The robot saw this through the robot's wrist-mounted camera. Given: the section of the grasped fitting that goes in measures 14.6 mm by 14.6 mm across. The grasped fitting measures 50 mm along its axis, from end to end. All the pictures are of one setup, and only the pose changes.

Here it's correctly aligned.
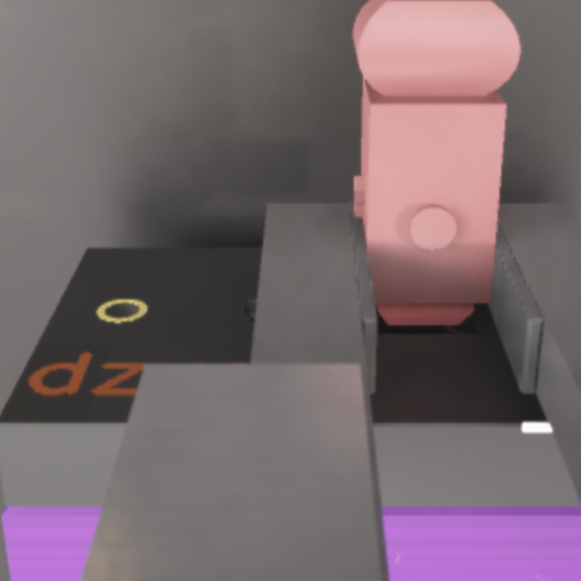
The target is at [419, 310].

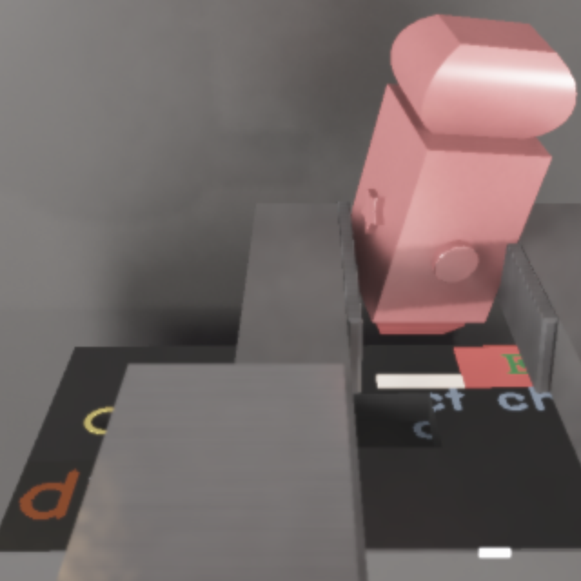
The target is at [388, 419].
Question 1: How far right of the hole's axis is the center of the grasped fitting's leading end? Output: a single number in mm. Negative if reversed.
+1.5
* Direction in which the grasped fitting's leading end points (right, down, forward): [-0.20, 0.80, 0.56]

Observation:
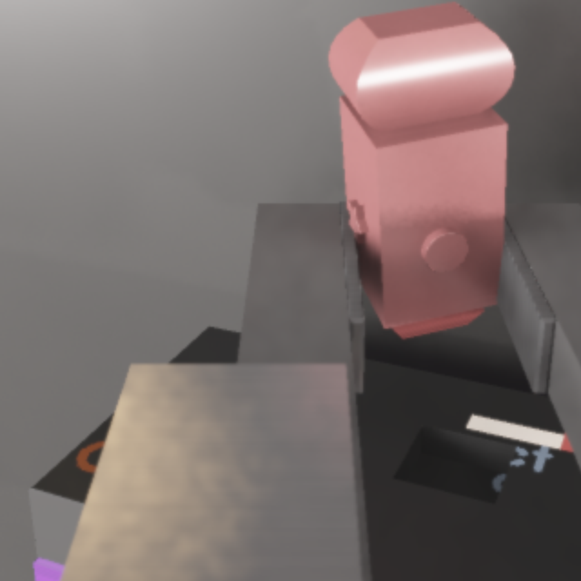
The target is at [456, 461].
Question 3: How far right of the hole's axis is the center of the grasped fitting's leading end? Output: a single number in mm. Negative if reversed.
-6.7
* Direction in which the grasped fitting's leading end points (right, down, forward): [0.08, 0.84, 0.53]
